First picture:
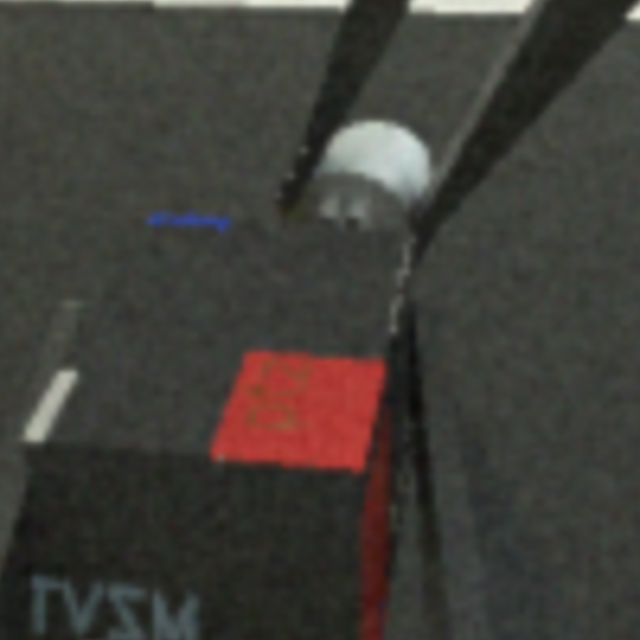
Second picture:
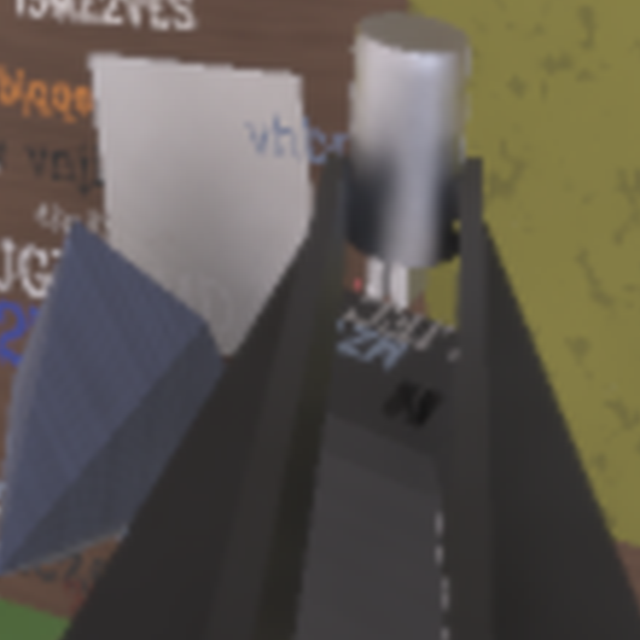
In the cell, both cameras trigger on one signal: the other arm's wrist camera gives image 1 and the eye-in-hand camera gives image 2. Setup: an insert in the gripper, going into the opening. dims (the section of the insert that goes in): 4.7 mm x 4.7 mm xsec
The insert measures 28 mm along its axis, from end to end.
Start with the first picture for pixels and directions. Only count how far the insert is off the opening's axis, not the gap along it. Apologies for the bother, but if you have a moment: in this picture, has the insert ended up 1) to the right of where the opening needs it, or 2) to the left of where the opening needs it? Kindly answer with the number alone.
2
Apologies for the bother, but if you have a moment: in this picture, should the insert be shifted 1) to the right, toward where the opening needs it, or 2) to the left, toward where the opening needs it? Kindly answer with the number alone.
1
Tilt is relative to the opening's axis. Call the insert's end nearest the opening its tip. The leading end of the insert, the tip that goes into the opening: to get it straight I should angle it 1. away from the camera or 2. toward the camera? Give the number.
1
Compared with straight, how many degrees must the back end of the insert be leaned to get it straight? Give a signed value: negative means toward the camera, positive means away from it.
-6°
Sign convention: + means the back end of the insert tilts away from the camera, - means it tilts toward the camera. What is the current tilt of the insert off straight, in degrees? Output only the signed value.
+6
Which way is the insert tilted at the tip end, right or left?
Left
